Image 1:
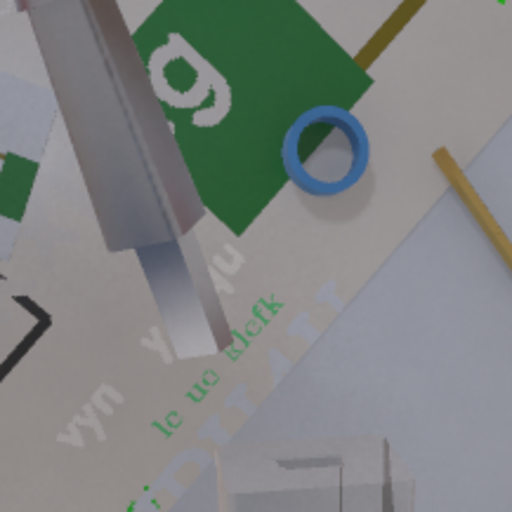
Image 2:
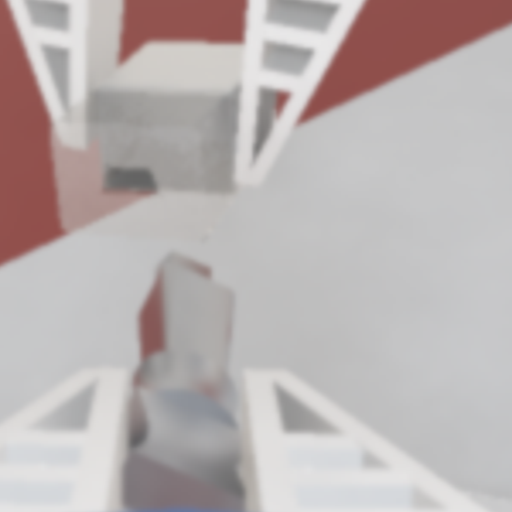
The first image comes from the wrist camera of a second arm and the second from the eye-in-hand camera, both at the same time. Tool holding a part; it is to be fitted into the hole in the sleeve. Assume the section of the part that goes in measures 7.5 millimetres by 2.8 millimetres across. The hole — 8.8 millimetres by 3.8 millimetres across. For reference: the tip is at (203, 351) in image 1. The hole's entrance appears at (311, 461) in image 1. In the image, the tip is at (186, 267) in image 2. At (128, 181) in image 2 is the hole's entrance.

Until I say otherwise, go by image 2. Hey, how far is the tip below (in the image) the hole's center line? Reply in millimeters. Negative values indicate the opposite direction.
5.5

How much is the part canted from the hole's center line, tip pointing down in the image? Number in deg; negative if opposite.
8

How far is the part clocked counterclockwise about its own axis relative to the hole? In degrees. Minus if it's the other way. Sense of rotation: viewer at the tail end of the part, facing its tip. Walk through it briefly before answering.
Across its tip, its midline runs from (161, 256) to (212, 279)
Matched to the hole, that would run from (158, 268) to (214, 266)
So it's rolled about 28° clockwise
Answer: -28

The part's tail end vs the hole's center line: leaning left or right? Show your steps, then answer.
Tip at (186, 267)
50 mm back along its center line: (184, 433)
If it were straight, that would be at (36, 481)
The difference has a component of 142.4 px right
At about 9.85 px/mm, that's 142.4 / 9.85 = 14.5 mm
Its tail end leans asin(14.5 / 50) = 17° that way, so its tip points left
Answer: Right
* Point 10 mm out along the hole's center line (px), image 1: (310, 383)
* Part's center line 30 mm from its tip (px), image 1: (108, 102)
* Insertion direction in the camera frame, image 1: [0.01, 0.93, 0.36]
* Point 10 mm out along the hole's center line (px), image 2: (103, 209)
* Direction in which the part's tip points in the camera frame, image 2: [0.01, -0.28, 0.96]
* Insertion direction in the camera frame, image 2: [0.30, -0.39, 0.87]
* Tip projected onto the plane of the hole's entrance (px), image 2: (214, 228)
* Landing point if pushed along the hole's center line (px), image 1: (207, 450)

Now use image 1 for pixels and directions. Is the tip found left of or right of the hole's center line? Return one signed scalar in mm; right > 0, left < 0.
-12.9

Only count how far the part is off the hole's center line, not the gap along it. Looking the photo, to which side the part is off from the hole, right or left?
Left
